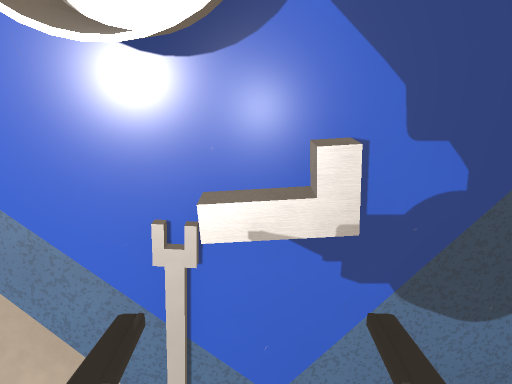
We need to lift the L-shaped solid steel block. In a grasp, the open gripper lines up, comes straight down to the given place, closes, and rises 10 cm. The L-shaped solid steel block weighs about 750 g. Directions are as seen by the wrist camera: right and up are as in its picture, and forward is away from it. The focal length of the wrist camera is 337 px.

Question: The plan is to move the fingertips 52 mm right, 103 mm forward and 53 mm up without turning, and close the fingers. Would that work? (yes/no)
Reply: yes
